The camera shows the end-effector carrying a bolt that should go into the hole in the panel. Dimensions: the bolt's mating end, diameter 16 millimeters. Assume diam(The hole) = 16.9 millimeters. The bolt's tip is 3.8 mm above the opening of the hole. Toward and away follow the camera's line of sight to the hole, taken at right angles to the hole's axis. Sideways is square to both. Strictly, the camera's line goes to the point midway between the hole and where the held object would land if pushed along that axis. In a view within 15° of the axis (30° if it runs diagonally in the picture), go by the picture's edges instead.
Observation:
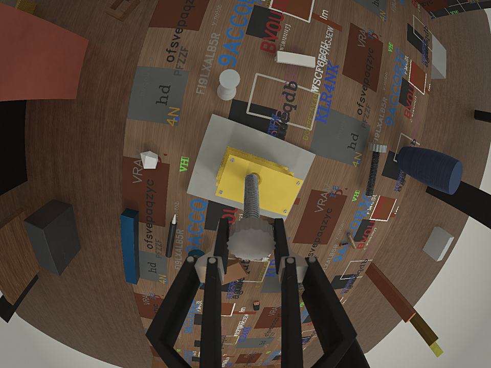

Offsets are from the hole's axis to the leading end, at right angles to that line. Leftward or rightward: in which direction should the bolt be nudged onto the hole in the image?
Rightward

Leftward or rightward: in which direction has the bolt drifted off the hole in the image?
Leftward

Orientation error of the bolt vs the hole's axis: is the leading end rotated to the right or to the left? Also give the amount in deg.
right, 13 degrees

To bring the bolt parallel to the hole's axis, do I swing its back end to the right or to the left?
right

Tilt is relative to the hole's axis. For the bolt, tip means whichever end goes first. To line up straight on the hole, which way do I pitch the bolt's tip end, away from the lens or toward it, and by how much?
Away from the lens, 7°

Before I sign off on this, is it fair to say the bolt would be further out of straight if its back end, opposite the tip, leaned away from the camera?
Yes

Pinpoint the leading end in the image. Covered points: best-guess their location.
(251, 179)

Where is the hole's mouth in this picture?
(253, 179)

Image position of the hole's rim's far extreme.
(256, 185)

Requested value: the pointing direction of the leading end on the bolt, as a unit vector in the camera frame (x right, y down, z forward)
[0.00, -0.52, 0.85]

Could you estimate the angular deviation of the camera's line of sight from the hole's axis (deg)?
20 degrees

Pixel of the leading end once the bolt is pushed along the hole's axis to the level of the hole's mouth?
(250, 178)
